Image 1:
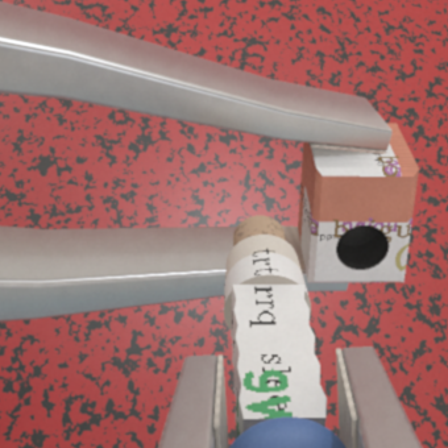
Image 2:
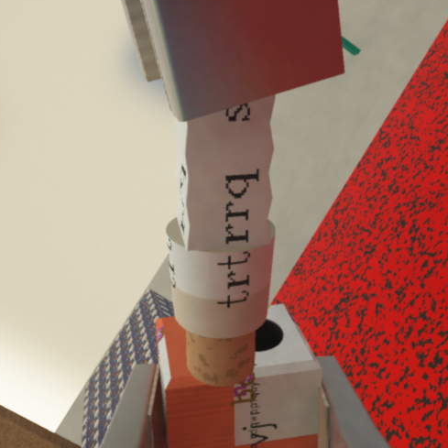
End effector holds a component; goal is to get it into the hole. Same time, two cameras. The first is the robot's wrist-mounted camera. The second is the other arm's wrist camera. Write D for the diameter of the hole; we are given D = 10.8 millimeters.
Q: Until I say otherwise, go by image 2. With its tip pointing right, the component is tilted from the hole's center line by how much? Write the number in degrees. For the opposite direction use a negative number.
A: -1
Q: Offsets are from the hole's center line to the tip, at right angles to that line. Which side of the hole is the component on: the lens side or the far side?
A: the lens side
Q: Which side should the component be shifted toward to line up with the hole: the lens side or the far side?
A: the far side
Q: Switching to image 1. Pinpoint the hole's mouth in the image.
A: (362, 248)
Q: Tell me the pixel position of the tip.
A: (258, 236)
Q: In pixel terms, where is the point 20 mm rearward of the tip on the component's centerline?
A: (266, 304)
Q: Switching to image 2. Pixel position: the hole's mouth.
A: (254, 333)
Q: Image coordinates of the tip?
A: (220, 364)
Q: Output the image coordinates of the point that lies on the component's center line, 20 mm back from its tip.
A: (220, 238)
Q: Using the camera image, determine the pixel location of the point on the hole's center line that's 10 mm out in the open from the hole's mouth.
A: (254, 288)
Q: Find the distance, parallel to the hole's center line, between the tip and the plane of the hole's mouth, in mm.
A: 12 mm
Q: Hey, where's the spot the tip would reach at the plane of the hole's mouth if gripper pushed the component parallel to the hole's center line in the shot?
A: (222, 430)
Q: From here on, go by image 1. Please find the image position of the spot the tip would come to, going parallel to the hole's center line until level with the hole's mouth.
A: (255, 203)
